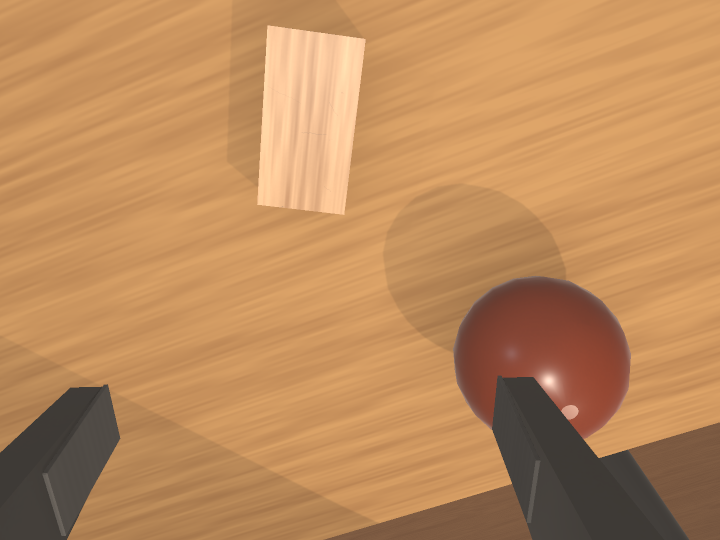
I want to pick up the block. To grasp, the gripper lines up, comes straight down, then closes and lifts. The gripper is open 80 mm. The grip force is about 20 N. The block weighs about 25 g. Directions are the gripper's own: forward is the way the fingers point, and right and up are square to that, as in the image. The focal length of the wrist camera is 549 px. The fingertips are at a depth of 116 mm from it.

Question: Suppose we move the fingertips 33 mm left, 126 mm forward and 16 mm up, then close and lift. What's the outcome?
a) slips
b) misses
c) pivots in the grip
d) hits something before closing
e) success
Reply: d

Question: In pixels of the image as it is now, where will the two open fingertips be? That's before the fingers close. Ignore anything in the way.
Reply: (146, 187) and (341, 184)

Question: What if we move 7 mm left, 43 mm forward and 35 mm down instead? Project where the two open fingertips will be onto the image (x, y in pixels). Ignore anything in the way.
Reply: (168, 416) and (429, 410)

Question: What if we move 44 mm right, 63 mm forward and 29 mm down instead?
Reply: (333, 361) and (568, 356)

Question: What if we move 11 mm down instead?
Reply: (123, 452) and (490, 443)

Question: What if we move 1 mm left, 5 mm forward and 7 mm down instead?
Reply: (126, 425) and (483, 416)
